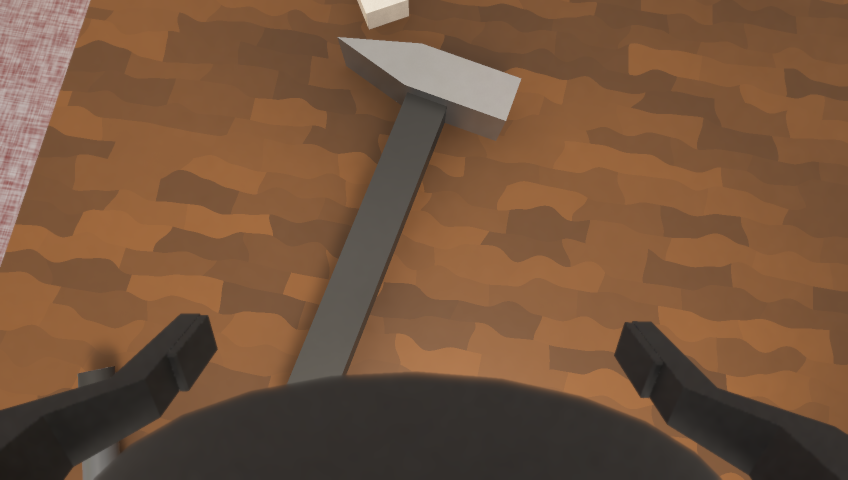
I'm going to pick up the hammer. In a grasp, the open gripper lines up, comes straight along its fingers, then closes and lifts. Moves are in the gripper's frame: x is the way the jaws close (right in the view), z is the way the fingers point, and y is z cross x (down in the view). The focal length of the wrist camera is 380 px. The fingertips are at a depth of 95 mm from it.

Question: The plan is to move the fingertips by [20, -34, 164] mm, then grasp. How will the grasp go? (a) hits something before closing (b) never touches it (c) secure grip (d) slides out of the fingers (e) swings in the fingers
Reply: d

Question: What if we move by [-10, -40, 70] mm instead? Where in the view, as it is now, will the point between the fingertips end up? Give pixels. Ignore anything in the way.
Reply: [393, 122]

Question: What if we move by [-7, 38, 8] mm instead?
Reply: [392, 412]
